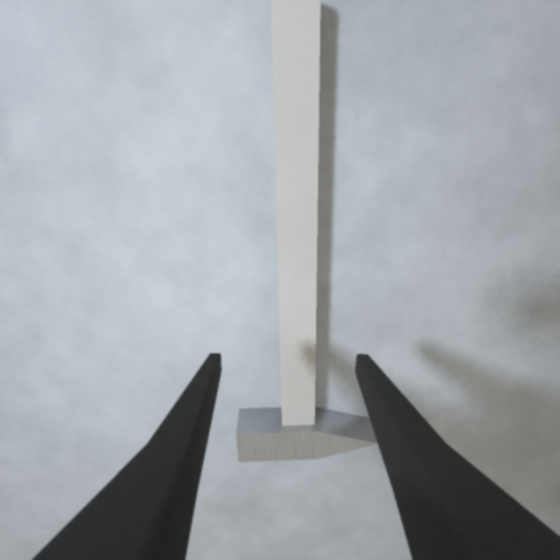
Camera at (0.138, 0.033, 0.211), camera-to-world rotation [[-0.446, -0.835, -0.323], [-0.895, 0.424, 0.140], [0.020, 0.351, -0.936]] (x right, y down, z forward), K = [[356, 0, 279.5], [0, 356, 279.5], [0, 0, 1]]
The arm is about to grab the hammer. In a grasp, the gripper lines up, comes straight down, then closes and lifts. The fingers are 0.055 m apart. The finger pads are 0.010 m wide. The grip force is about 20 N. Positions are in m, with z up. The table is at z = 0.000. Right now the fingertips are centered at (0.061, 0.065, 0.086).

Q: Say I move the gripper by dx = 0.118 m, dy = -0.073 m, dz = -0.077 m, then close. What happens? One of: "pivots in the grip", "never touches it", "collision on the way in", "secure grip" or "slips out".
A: pivots in the grip

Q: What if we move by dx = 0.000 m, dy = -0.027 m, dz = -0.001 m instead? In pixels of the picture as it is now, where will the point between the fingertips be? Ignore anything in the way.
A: (348, 335)

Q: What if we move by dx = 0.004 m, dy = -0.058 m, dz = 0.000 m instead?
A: (419, 296)

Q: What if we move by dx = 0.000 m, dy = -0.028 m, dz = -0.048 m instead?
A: (332, 289)

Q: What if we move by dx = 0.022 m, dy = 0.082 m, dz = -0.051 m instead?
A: (134, 338)

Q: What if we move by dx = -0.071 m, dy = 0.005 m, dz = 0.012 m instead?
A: (351, 504)

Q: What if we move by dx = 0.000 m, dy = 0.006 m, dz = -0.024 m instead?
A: (275, 338)

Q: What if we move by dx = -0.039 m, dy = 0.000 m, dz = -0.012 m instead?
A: (323, 410)

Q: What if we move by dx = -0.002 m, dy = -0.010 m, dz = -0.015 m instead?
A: (309, 338)
